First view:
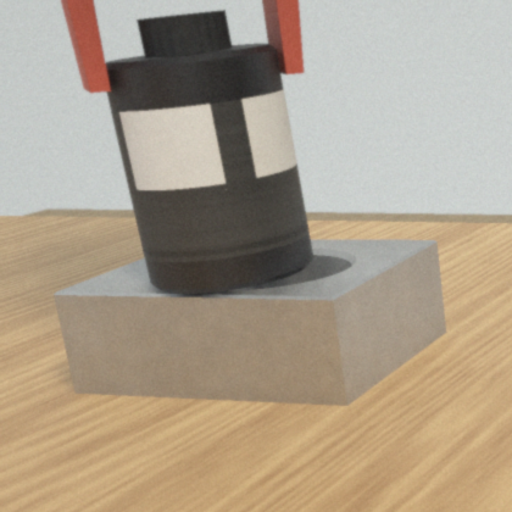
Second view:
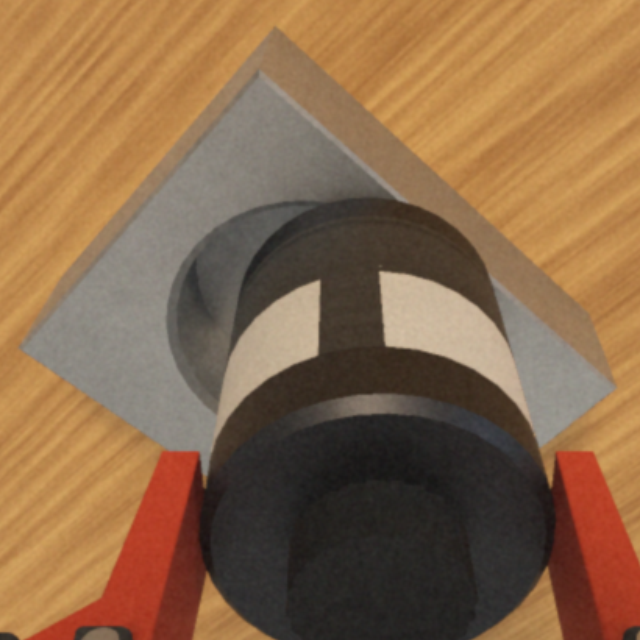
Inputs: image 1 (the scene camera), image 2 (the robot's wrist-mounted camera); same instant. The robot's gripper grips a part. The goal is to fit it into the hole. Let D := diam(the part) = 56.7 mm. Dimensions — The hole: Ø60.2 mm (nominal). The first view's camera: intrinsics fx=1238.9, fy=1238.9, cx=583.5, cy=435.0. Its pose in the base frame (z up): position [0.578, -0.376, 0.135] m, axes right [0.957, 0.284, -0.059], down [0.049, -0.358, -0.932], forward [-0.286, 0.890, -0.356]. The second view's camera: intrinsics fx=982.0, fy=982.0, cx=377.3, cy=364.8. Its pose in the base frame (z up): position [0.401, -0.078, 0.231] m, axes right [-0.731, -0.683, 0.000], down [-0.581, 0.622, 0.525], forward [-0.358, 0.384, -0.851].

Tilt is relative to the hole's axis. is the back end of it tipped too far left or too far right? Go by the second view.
right
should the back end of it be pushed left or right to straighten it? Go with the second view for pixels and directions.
left
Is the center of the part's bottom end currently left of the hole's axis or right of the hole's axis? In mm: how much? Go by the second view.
12.6 mm right
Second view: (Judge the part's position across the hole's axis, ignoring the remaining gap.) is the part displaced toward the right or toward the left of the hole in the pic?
toward the right
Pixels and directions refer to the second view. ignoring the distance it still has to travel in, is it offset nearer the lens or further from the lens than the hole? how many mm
nearer the lens, 7.0 mm
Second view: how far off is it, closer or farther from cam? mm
closer, 7.0 mm
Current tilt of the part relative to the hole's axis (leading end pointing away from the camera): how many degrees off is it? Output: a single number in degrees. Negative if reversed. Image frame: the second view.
-1
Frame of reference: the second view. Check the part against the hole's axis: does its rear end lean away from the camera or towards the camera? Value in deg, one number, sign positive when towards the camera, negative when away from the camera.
-1
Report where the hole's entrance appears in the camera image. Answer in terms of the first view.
(267, 268)
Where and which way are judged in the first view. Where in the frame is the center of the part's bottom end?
(234, 273)
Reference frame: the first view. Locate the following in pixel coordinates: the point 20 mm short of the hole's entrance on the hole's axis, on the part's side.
(259, 213)
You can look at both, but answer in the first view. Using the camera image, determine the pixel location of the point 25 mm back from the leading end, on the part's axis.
(219, 203)
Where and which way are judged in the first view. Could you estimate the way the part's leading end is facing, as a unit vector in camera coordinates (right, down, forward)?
[0.10, 0.93, 0.36]
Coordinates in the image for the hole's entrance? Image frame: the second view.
(308, 333)
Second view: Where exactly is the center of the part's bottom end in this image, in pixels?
(366, 312)
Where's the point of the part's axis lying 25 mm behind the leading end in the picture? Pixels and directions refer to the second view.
(369, 374)
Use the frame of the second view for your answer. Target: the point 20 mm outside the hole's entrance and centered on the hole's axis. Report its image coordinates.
(302, 380)
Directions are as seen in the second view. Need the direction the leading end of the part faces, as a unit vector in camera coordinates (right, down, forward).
[-0.04, -0.54, 0.84]
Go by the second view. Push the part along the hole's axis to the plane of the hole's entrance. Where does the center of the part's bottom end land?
(366, 310)
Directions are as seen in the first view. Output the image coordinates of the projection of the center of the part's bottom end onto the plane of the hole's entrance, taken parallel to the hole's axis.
(234, 277)
